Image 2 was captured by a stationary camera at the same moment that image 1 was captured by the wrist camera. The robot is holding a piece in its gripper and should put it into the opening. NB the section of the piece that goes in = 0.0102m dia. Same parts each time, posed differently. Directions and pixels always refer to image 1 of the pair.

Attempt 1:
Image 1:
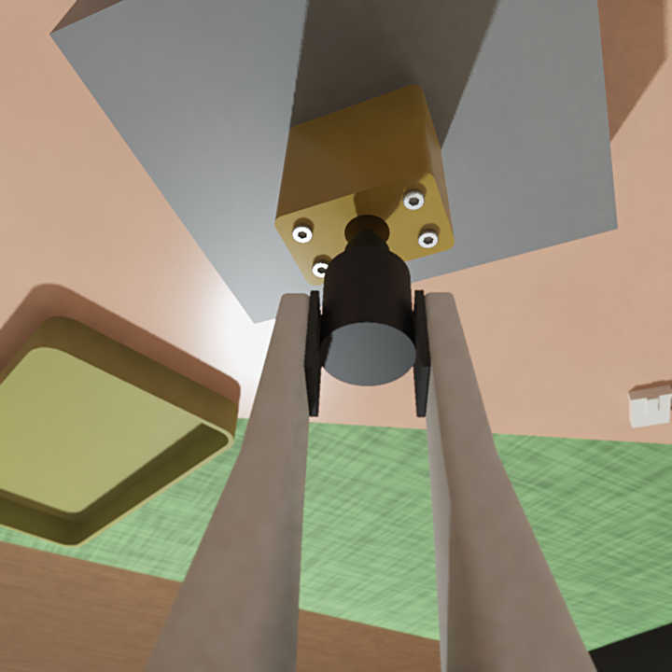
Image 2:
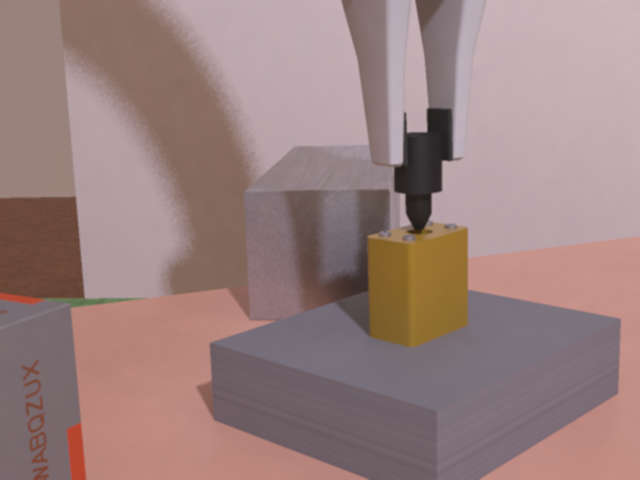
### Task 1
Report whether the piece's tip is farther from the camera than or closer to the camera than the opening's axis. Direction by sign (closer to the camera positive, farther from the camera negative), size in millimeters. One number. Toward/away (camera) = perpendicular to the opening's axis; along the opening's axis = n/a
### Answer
0
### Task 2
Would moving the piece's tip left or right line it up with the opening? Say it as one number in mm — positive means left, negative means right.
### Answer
0
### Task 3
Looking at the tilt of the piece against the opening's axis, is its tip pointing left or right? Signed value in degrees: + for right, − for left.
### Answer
0
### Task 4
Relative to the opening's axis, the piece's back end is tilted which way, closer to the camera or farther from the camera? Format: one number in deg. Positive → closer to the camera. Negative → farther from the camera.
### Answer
0

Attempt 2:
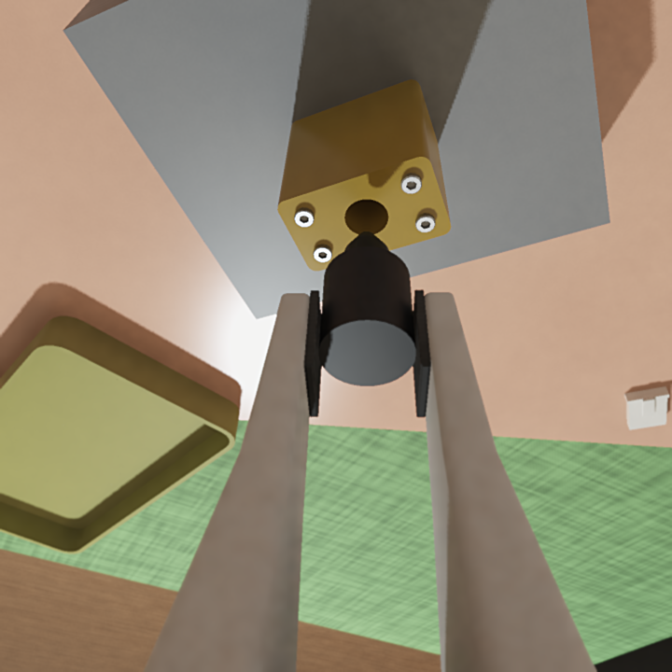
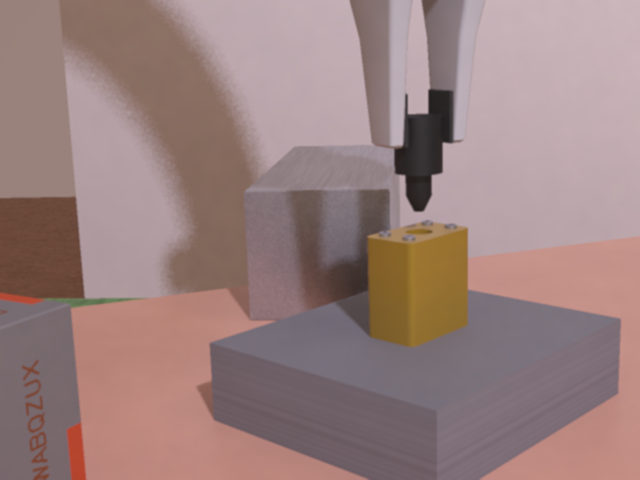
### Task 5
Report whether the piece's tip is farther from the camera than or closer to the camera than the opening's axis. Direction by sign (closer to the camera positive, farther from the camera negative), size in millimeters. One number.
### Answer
0
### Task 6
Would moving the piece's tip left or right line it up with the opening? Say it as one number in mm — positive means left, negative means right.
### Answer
0
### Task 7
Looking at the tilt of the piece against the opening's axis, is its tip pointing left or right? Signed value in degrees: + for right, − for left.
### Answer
0
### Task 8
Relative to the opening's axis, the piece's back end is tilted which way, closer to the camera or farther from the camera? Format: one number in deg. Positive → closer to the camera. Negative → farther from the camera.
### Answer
0
